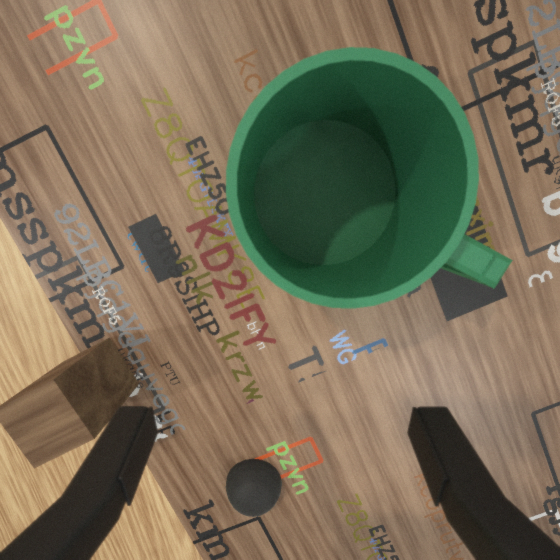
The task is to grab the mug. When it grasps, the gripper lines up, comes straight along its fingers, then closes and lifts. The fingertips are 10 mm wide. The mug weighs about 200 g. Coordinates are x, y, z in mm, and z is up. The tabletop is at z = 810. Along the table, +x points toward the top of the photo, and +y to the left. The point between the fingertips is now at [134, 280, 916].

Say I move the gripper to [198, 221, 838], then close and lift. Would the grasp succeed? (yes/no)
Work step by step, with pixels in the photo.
Open fingertips: [337, 191] and [491, 191]
Their height above the table: 28 mm
Way in: clear.
The fingers overlap it by 52 mm from their tips.
Width at the pads: 4 mm
Once gripped, the pads press on it head-on.
Weight: about 200 g
Center of mass: [343, 199]
The pads can hold that.
Answer: yes
